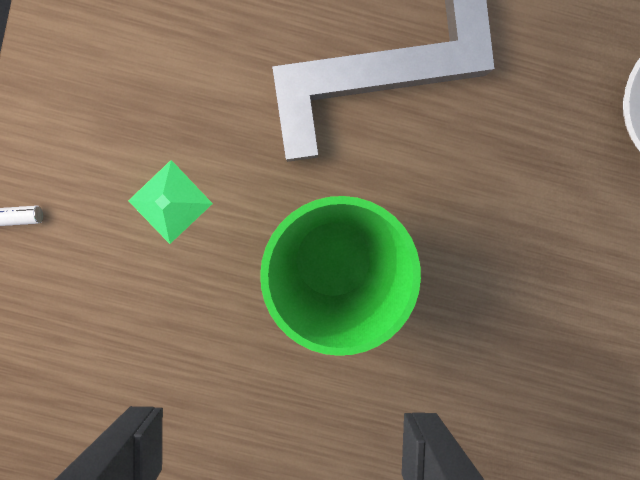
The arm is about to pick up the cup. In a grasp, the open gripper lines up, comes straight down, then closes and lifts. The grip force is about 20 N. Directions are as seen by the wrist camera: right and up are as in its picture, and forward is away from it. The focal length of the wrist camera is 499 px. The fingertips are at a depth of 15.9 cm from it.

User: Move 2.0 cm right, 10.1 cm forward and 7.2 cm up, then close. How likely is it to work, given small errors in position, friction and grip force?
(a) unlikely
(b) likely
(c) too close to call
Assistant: b

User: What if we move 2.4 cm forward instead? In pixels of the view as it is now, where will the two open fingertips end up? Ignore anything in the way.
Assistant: (183, 412) and (391, 417)

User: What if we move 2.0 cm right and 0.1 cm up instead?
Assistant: (227, 435) and (466, 440)

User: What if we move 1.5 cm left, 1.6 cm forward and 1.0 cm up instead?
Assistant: (134, 391) and (353, 396)

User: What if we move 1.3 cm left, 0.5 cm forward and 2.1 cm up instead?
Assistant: (128, 368) and (360, 374)

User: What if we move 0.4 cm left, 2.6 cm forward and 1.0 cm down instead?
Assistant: (174, 436) and (381, 441)

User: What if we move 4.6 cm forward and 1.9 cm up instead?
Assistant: (198, 346) and (384, 351)

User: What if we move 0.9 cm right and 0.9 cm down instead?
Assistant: (190, 466) and (429, 471)
